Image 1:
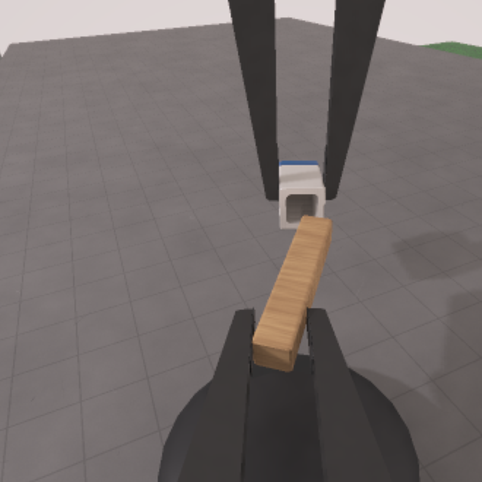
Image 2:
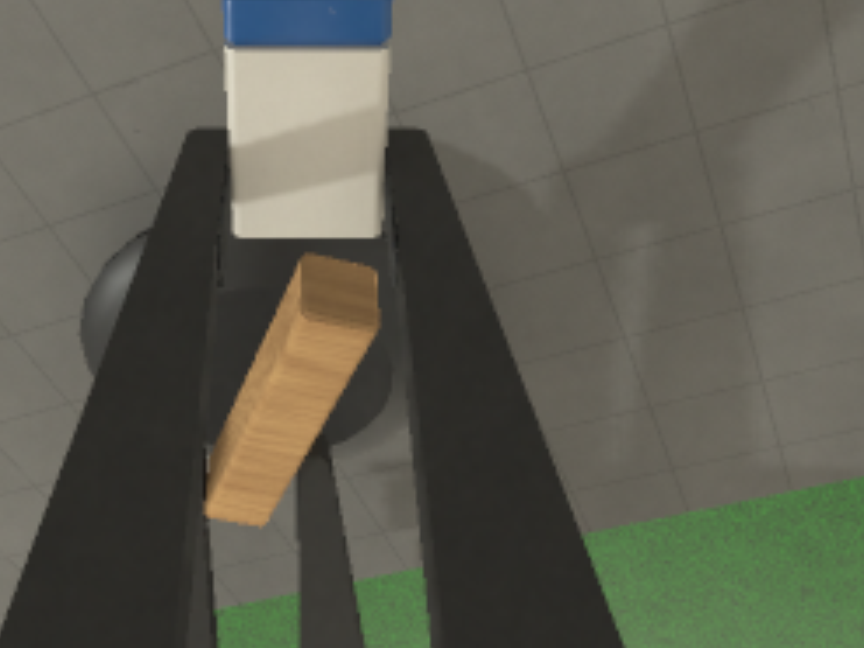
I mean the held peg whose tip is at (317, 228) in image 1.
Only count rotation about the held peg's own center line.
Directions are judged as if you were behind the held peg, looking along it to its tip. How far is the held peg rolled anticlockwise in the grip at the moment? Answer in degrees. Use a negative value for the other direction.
1

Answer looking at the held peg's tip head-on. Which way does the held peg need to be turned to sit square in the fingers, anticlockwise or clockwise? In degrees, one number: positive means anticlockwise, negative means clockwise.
1
